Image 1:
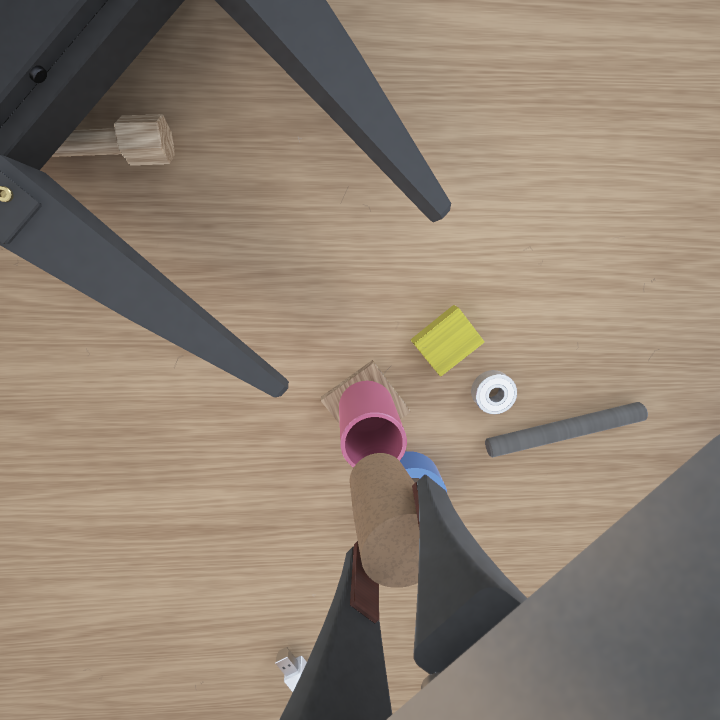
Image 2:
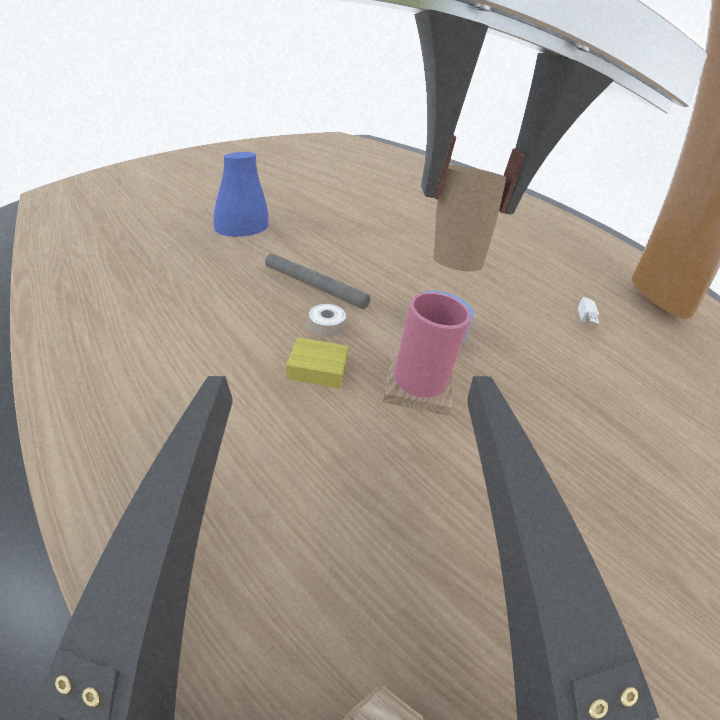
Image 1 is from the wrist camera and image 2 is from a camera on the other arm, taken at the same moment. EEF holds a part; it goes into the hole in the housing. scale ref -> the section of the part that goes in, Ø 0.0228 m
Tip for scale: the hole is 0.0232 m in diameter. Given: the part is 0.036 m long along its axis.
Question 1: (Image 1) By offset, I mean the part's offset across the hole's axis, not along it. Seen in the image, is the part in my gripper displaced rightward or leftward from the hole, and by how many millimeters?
Leftward, 1 mm

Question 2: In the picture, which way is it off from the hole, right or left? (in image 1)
left

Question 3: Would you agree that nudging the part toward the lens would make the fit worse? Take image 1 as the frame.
No

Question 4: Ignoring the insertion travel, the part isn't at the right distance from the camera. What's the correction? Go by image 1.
Bring it closer to the camera.

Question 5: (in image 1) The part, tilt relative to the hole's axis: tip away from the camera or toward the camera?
toward

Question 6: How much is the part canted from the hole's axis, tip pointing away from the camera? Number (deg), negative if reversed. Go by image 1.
-3.0

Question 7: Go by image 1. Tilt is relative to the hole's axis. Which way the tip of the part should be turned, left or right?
It should be turned to the right.

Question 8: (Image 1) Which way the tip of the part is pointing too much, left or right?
It points too much to the left.
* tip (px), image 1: (377, 478)
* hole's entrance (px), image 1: (373, 443)
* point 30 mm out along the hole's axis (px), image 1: (382, 484)
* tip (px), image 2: (458, 261)
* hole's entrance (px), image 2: (440, 308)
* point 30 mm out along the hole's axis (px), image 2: (458, 244)
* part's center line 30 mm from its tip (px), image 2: (471, 187)
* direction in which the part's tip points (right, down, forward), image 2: [-0.07, 0.81, 0.58]
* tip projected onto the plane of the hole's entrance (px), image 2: (445, 308)
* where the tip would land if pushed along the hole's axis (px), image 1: (371, 448)

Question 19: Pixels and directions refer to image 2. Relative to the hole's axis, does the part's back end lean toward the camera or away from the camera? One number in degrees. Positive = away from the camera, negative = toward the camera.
4.5

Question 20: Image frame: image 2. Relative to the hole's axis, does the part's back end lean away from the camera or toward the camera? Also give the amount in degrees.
away, 4.5°

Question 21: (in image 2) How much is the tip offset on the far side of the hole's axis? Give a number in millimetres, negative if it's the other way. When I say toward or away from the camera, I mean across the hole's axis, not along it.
1
